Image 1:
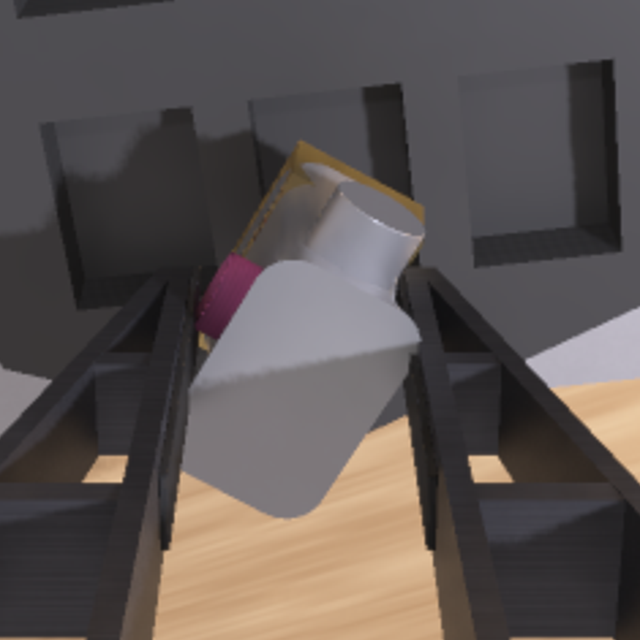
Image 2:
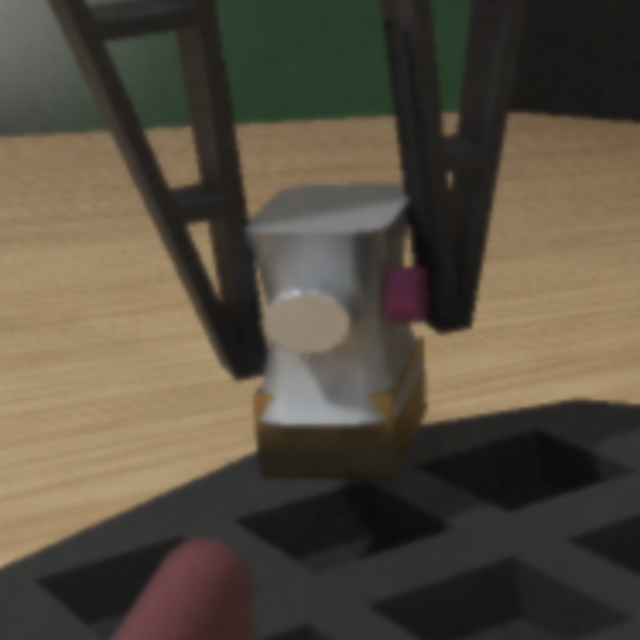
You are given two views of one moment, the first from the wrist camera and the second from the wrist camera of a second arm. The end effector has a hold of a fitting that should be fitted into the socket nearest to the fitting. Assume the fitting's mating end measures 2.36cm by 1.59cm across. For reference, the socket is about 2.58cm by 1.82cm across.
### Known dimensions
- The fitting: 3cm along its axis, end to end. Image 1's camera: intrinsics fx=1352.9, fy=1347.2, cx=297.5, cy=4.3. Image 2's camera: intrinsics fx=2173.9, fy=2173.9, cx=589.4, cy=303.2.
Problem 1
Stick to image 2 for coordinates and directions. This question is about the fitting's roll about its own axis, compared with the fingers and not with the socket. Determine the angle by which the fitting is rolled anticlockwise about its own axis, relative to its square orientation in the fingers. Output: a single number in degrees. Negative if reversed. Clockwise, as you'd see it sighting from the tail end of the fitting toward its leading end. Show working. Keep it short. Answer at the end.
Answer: Across its leading end, its midline runs from [284, 447] to [409, 448]
Square in the fingers, that would run from [285, 457] to [406, 438]
So it's rolled about 29° clockwise
=> -29

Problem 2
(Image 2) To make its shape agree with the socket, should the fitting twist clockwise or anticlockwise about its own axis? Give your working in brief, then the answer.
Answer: Across its leading end, its midline runs from [284, 447] to [409, 448]
Matched to the socket, that would run from [288, 459] to [403, 436]
So it's rolled about 35° clockwise
=> anticlockwise

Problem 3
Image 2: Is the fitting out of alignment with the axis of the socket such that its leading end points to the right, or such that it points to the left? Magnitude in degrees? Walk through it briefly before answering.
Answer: Leading end at [346, 447]
20 mm back along its center line: [337, 286]
If it were straight, that would be at [319, 287]
The difference has a component of 17.0 px to the right
At about 8.56 px/mm, that's 17.0 / 8.56 = 2.0 mm
Its tail end leans asin(2.0 / 20) = 6° that way, so its leading end points to the left
=> left, 6°

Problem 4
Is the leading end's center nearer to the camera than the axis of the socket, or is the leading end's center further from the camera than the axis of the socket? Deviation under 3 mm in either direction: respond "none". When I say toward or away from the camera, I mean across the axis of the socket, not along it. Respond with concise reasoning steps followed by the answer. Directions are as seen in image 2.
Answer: Image 2: leading end at [346, 447], socket at [342, 524]
Image 1: leading end at [311, 249], socket at [336, 189]
Let g be the gap along the axis, d the offset away from image 2's camera, and s the offset to the right in image 2
s ≈ 2.0 mm
In image 2 it looks 8.9 mm out along the axis: 0.95 g + 0.32 d = 8.9
In image 1 it looks 6.7 mm out along the axis: 0.47 g + 0.84 d - 0.28 s = 6.7
Solving: g = 8.0 mm, d = 4.2 mm
=> further
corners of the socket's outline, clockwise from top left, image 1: [246, 100], [401, 82], [421, 273], [274, 289]
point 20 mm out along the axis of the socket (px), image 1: [342, 277]
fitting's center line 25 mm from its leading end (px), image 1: [293, 367]
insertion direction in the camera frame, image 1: [-0.01, -0.34, 0.94]
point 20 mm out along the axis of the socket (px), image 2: [315, 363]
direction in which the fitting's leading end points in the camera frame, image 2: [0.03, 0.97, 0.26]
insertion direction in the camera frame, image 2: [0.13, 0.96, 0.24]
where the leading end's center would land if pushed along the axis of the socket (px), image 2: [357, 509]
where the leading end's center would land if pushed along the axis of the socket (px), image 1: [310, 216]

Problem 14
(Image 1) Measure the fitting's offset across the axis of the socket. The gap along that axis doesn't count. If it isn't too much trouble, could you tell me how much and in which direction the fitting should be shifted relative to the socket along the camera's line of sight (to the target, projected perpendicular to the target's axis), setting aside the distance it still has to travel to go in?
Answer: 3.5 mm toward the camera

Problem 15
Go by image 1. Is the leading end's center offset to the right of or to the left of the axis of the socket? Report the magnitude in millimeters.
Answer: left, 3.2 mm

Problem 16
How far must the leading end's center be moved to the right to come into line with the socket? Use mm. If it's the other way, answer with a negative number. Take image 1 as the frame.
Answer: 3.2

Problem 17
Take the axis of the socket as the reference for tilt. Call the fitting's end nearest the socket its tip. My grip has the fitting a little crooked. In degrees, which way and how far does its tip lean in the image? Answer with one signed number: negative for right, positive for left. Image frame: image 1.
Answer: -5°

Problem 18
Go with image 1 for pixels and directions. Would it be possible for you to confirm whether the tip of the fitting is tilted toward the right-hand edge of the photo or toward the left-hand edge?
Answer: It is tilted toward the right-hand edge.
